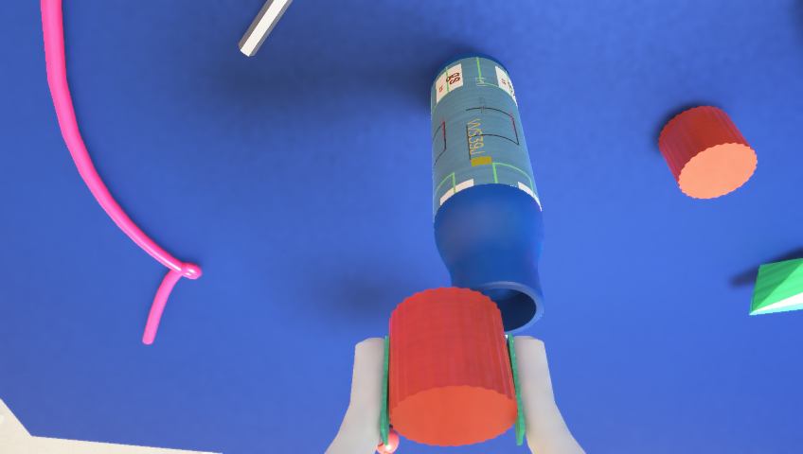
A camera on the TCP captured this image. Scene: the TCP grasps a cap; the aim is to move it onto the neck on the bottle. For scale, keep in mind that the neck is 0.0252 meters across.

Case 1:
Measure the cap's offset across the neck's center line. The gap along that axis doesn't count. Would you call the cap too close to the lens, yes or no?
Yes
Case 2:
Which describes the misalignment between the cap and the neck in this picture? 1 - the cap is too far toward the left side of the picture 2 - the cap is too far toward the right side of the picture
1
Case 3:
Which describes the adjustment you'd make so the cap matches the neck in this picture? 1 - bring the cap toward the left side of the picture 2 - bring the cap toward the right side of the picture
2
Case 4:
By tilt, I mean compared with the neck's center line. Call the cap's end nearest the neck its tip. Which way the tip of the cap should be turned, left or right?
It should be turned to the right.
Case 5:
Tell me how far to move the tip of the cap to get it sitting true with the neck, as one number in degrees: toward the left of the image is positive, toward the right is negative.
-2.5°
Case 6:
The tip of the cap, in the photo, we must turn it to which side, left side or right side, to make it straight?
right
